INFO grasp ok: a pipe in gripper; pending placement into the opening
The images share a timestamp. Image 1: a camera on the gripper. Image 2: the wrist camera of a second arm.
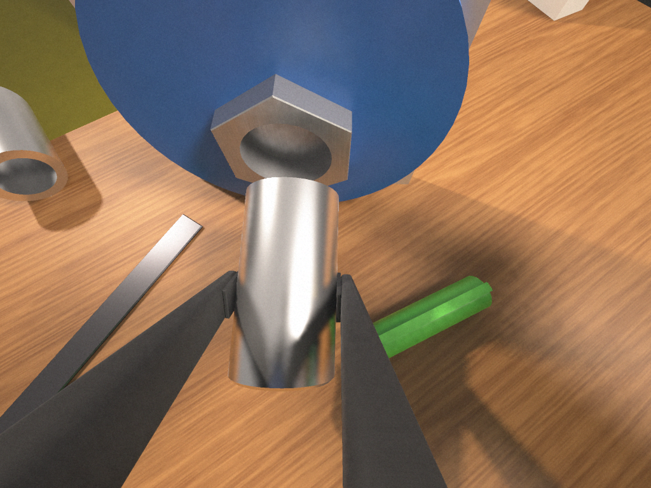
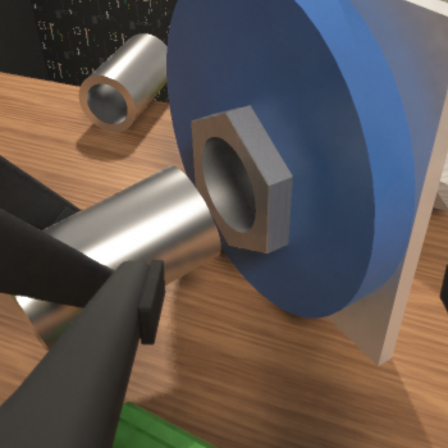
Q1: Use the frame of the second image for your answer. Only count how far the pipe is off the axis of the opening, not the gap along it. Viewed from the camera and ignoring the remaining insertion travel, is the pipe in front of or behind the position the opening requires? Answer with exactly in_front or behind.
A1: in_front
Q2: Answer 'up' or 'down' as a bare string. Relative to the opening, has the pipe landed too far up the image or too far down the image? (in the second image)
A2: down
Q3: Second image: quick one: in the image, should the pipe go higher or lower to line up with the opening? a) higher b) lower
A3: a
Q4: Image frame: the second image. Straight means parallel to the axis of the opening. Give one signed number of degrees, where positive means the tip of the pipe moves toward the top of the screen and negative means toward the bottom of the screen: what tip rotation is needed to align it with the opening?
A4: -7
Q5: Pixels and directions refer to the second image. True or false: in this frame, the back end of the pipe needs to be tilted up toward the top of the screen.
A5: True
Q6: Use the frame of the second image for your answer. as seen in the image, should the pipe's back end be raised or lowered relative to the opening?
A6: it should be raised.
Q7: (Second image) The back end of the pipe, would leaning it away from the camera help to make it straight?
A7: No
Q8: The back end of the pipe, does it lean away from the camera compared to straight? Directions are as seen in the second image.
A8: Yes
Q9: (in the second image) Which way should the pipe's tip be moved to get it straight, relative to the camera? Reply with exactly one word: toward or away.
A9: away
